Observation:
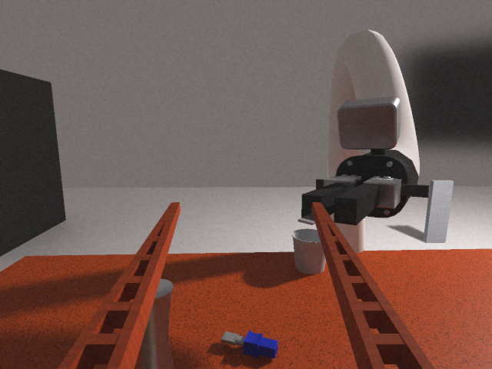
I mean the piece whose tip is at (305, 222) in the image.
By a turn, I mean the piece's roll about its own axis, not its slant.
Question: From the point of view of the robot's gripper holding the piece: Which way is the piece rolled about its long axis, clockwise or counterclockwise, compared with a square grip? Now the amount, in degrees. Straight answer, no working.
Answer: Counterclockwise, 6°
